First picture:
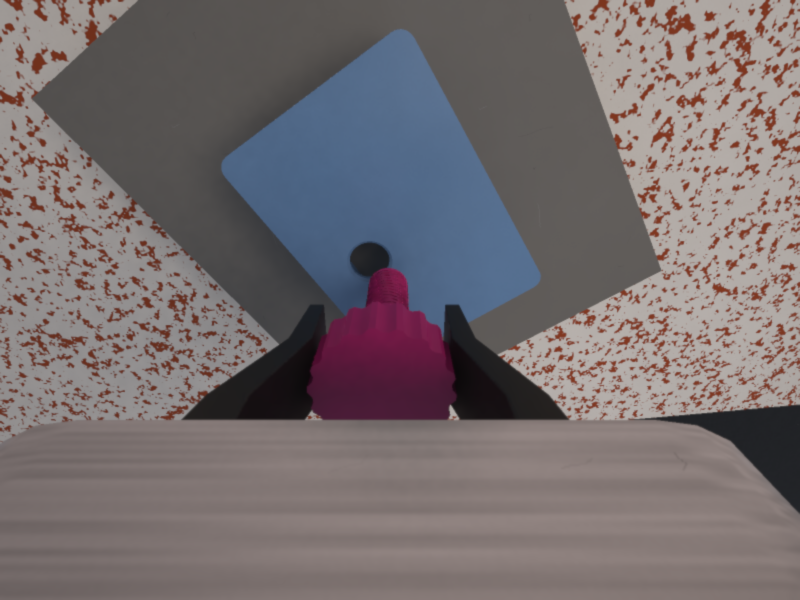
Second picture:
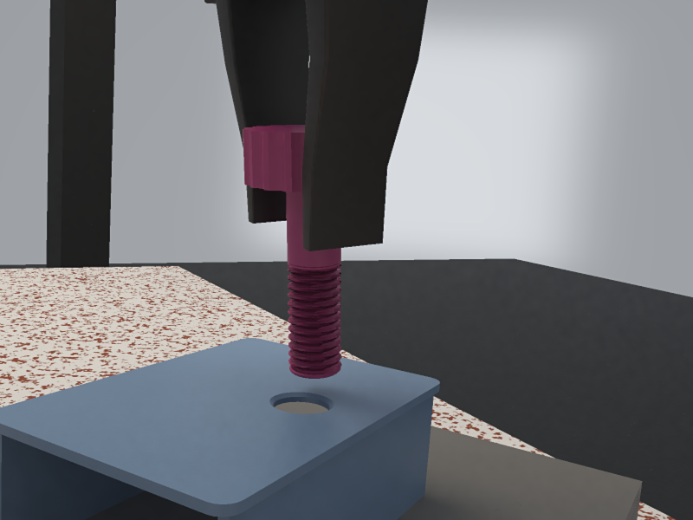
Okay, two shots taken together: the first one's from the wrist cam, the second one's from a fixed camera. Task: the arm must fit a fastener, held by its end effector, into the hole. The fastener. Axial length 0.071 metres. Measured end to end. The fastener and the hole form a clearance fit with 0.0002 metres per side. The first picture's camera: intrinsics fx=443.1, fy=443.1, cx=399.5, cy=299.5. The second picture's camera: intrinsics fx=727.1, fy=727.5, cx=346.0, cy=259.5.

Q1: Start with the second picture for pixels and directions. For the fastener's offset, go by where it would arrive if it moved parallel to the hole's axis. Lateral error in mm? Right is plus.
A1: 3 mm
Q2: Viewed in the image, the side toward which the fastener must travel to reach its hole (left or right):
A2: Left
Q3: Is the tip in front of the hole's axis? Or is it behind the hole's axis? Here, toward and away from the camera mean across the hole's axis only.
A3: Behind
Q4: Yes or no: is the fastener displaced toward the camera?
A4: No
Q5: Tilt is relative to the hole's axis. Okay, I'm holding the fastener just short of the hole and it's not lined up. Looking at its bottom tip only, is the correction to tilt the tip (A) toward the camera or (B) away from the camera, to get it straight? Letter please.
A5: A
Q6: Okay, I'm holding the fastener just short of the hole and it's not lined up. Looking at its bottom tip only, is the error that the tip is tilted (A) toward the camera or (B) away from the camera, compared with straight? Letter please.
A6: B
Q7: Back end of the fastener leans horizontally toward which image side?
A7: Left
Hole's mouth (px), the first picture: (369, 262)
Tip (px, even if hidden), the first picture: (388, 285)
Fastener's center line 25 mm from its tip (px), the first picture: (386, 313)
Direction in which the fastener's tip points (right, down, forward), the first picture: [0.00, -0.42, 0.91]
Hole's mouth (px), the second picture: (301, 402)
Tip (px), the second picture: (315, 369)
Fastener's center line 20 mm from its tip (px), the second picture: (314, 304)
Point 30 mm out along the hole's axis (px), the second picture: (308, 299)
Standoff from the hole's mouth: 7 mm
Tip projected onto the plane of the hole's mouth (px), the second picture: (313, 392)
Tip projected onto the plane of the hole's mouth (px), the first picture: (387, 276)
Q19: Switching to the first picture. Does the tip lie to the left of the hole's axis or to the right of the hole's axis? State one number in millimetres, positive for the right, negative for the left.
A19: +7
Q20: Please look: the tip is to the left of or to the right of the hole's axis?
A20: Right
